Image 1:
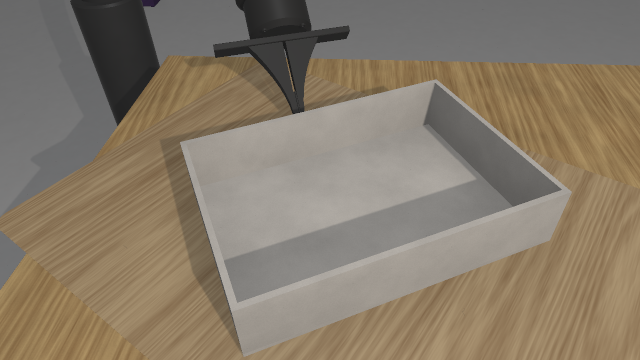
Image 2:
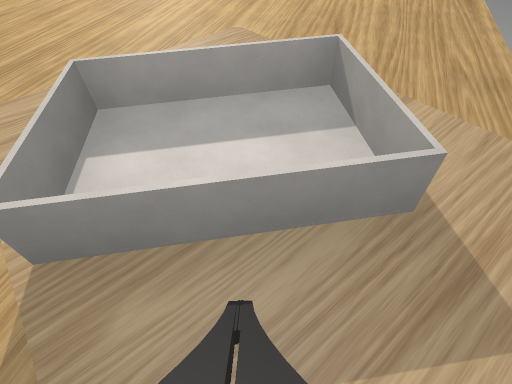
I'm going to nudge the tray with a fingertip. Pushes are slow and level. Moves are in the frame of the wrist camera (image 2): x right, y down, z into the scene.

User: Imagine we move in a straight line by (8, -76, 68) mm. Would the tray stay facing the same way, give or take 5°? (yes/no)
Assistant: no

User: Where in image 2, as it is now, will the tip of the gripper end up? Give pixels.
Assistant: (258, 152)

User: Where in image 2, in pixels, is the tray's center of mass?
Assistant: (220, 135)

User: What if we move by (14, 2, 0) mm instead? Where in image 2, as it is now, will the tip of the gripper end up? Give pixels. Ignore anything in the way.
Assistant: (272, 310)
